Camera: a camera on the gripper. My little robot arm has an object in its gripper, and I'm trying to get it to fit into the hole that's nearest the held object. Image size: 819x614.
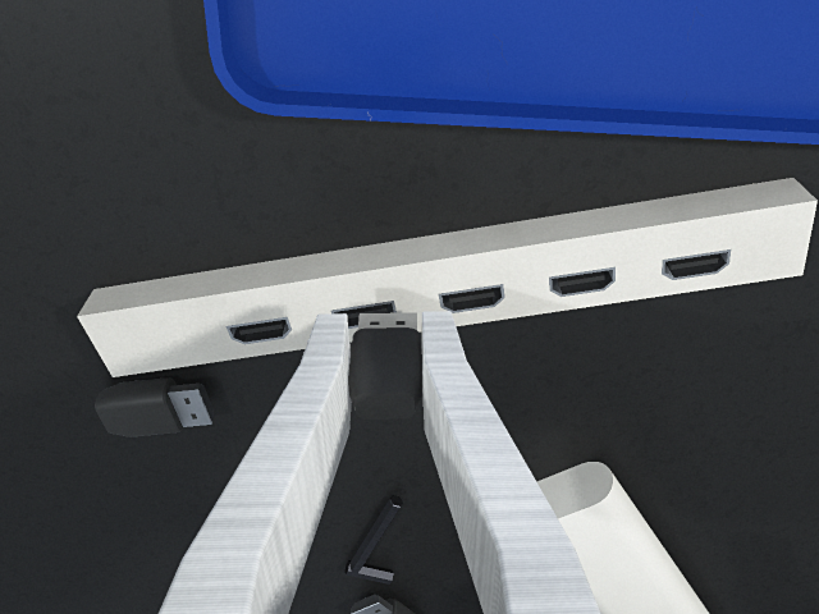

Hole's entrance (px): (364, 315)
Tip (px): (388, 319)
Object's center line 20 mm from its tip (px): (386, 374)
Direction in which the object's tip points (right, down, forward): [0.00, -0.60, 0.80]
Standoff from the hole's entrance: 3.7 mm
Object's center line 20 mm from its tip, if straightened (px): (387, 374)
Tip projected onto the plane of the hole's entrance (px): (388, 310)

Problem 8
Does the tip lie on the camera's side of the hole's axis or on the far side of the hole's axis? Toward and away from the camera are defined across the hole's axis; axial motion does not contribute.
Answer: Camera's side

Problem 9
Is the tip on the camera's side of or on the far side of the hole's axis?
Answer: Camera's side

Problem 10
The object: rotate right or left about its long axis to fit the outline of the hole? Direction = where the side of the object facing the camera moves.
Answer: Left
